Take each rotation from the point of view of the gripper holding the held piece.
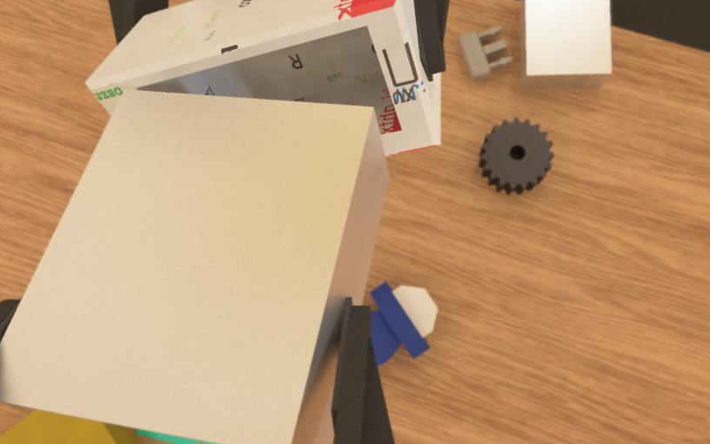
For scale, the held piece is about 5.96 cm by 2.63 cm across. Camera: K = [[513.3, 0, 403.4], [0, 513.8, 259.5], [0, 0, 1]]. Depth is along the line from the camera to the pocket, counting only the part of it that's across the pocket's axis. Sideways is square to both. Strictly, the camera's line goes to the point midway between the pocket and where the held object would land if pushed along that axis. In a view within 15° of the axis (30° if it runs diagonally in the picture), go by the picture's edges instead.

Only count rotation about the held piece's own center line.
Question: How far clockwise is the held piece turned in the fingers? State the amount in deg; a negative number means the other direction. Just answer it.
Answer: -7
